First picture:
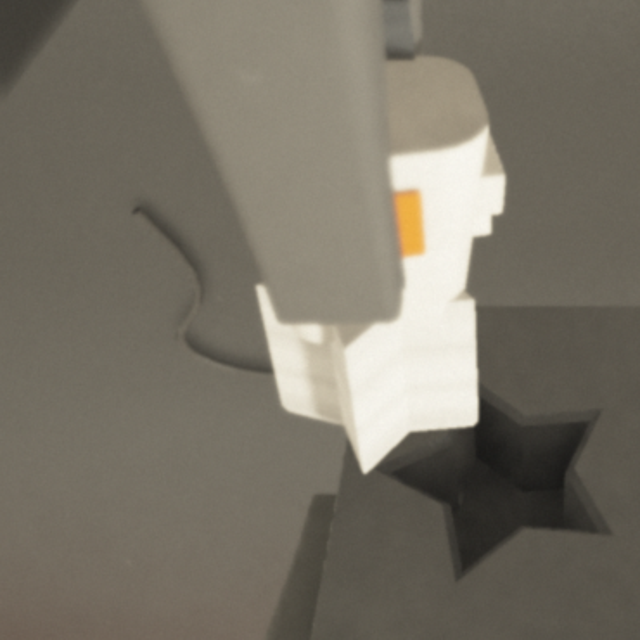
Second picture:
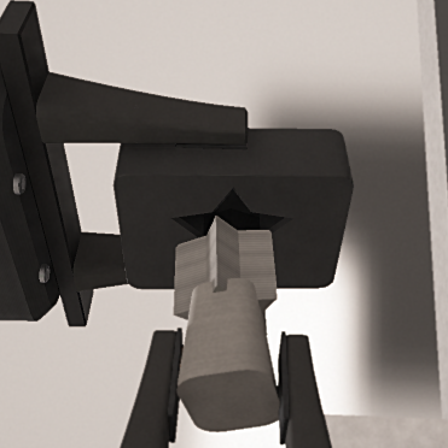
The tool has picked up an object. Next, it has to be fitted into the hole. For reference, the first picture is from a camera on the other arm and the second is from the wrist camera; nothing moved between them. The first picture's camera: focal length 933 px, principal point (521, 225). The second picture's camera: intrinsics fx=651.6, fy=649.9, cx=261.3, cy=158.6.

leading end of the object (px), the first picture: (386, 395)
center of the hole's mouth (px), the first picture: (502, 468)
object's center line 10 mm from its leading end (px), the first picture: (379, 329)
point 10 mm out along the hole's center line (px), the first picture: (501, 414)
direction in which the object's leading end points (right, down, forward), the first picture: [-0.01, 0.79, 0.61]
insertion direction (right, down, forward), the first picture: [0.00, 0.78, 0.63]
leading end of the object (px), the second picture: (226, 246)
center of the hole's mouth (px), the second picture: (232, 231)
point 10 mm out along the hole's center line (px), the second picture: (232, 262)
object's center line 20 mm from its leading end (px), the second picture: (229, 324)
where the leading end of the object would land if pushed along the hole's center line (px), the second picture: (226, 196)
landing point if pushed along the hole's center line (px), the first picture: (398, 479)
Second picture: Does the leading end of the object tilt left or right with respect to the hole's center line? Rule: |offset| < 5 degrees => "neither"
neither
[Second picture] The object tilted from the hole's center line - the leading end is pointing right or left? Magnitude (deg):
1 degree left
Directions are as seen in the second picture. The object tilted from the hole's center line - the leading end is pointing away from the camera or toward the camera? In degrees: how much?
1 degree toward
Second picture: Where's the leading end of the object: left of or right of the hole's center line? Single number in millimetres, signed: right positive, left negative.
-1
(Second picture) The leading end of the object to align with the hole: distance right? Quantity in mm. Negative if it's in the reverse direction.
1
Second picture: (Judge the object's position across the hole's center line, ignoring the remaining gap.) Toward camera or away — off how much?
13 mm toward the camera.
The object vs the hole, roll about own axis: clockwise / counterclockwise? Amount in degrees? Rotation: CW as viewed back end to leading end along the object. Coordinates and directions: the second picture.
13 degrees counterclockwise
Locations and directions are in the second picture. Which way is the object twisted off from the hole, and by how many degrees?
Counterclockwise, 13°
